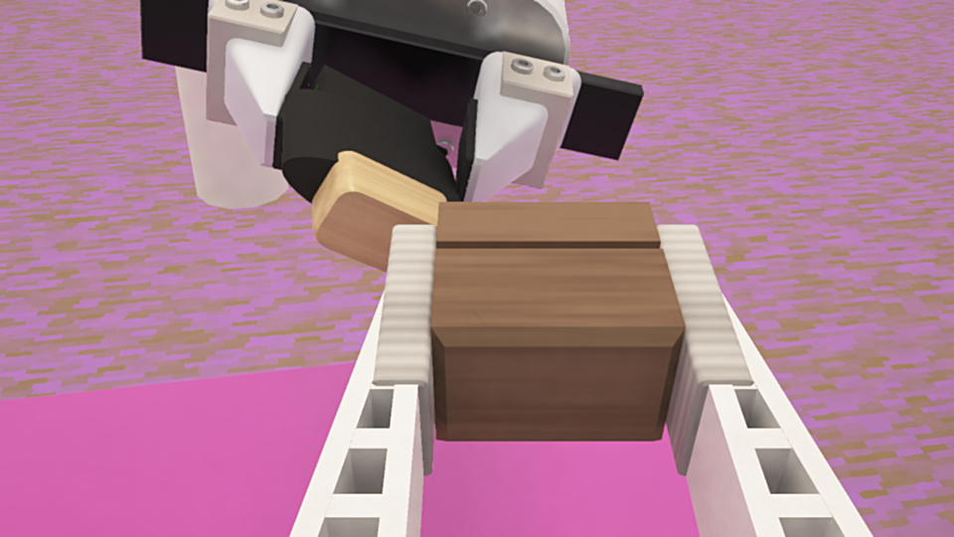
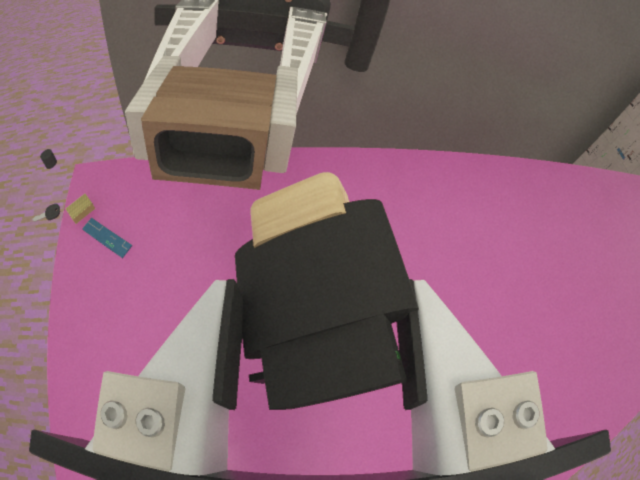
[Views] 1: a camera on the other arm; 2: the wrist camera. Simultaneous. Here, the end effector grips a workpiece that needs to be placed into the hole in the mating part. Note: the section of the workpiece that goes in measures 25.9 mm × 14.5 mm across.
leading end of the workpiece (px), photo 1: x=386, y=239
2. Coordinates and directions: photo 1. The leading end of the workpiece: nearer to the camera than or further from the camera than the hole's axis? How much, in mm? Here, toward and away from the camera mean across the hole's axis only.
4 mm further
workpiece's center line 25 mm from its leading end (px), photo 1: x=376, y=170
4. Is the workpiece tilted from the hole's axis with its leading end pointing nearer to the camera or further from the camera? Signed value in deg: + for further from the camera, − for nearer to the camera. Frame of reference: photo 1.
-0.7
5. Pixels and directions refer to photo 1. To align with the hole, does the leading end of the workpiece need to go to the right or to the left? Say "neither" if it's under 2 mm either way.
right
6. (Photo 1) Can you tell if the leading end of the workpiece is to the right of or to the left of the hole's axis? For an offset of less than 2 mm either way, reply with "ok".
left
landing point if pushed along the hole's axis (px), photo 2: x=298, y=175
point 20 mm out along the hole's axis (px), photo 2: x=188, y=211
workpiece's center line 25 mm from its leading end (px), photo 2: x=314, y=281
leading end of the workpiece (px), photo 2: x=298, y=200
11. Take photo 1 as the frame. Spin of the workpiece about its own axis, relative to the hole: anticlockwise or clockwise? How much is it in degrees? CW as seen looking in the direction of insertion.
34.0° anticlockwise
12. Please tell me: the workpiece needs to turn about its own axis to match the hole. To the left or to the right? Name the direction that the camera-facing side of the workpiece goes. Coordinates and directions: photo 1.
left
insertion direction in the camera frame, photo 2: [-0.03, -0.83, 0.56]
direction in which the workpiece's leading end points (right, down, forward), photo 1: [0.17, 0.61, -0.78]
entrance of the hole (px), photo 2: x=203, y=156
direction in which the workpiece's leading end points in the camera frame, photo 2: [-0.19, -0.84, 0.52]
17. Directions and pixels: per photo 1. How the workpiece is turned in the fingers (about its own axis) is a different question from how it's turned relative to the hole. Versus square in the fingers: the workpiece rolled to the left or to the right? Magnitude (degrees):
21.1° right
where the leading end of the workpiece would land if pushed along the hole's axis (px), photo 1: x=381, y=271
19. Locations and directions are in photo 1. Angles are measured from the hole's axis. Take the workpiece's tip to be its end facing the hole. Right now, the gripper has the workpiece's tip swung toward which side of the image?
Right
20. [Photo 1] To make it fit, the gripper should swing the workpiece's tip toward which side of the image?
Left
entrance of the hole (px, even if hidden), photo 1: x=540, y=256
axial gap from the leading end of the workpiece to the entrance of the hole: 10 mm
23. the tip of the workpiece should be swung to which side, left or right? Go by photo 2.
right
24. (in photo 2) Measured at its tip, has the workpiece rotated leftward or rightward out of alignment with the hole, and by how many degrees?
Leftward, 9.5°
